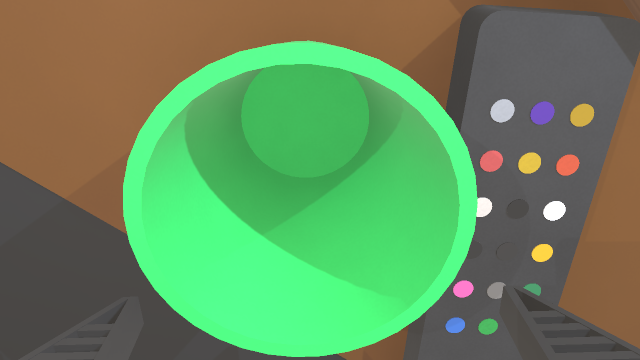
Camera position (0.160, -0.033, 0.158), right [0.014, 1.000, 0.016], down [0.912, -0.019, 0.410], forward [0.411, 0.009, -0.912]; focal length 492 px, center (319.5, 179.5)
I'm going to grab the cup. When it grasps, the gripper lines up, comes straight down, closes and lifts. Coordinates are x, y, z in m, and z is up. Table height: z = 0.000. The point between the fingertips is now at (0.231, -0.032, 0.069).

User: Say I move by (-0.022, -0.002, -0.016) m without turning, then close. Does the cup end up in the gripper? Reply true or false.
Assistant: true

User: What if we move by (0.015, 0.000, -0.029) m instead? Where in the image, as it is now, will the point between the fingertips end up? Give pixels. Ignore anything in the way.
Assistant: (320, 281)

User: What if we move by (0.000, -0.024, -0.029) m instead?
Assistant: (231, 239)

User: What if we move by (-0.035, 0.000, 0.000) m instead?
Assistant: (319, 159)

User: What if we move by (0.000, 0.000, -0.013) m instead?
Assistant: (320, 270)
